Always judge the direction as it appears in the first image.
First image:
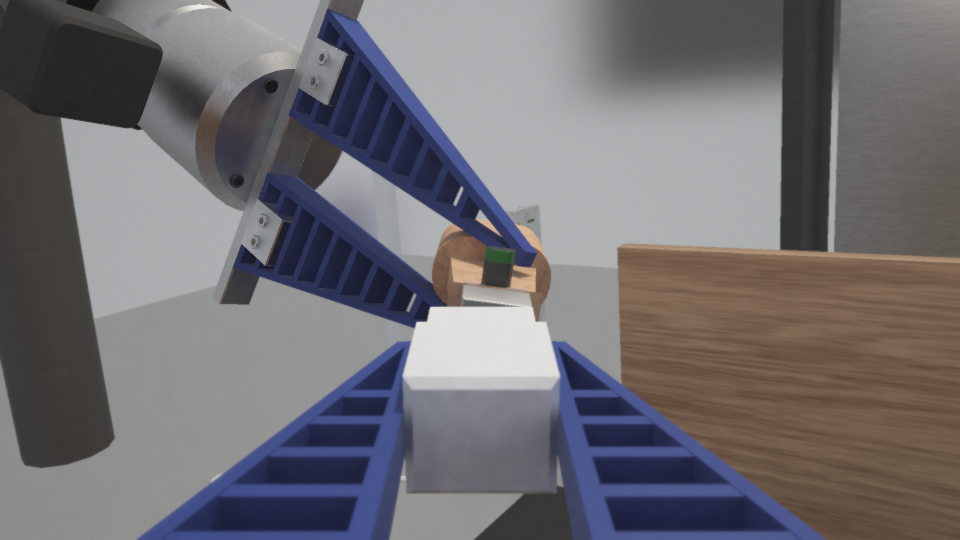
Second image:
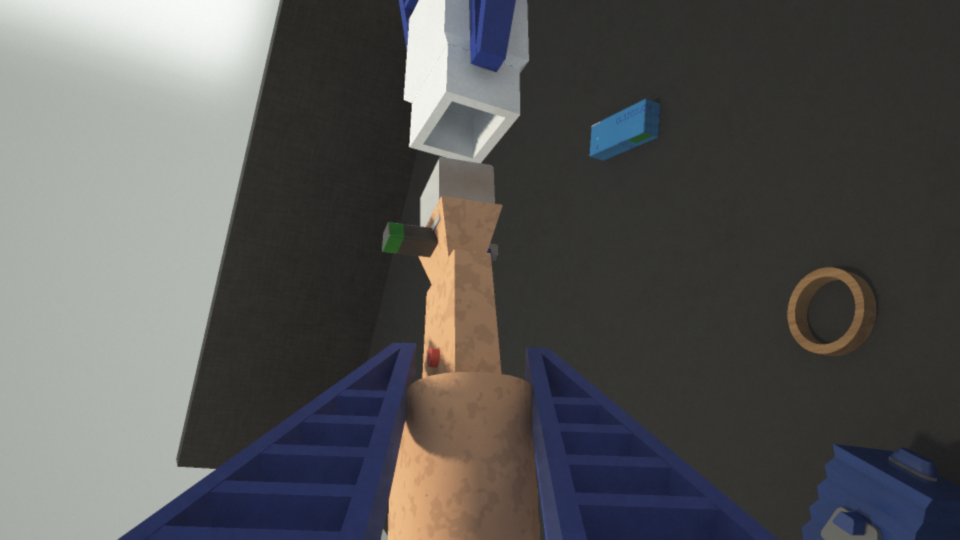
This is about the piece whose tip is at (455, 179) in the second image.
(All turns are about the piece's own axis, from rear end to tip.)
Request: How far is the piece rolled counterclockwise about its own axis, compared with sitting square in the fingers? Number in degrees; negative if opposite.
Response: 16.5

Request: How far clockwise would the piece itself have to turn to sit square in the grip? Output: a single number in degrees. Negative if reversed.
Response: 16.5

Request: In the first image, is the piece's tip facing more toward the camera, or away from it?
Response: Toward
